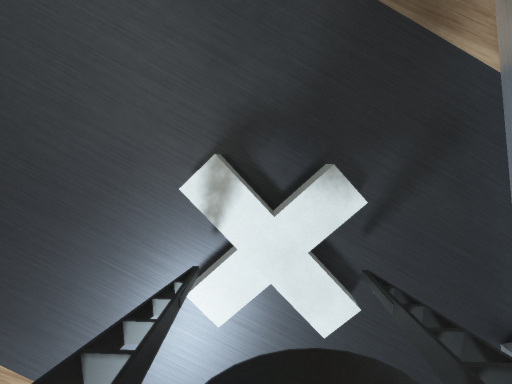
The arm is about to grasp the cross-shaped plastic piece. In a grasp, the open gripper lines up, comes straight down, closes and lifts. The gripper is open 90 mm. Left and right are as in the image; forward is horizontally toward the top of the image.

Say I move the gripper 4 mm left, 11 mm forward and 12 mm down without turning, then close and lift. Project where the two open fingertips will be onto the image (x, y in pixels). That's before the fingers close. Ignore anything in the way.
(197, 243) and (346, 246)

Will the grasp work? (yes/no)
yes
